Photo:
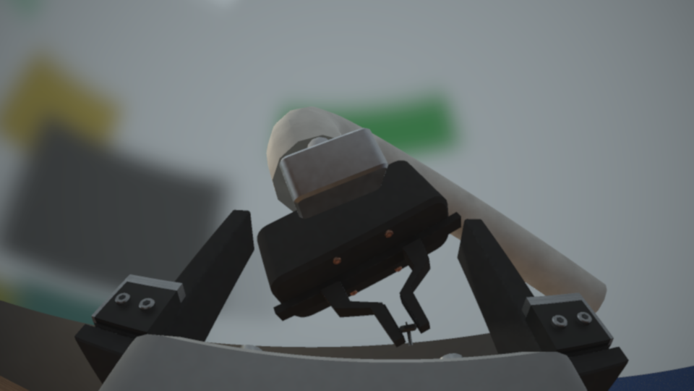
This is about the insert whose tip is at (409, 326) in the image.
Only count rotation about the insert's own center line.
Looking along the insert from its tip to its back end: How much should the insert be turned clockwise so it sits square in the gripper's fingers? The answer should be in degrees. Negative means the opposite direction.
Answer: -19.2

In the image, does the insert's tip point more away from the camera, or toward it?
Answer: Toward

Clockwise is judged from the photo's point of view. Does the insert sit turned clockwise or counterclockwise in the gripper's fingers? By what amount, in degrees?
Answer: 19.2° clockwise

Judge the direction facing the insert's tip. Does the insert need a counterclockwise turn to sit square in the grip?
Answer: Yes
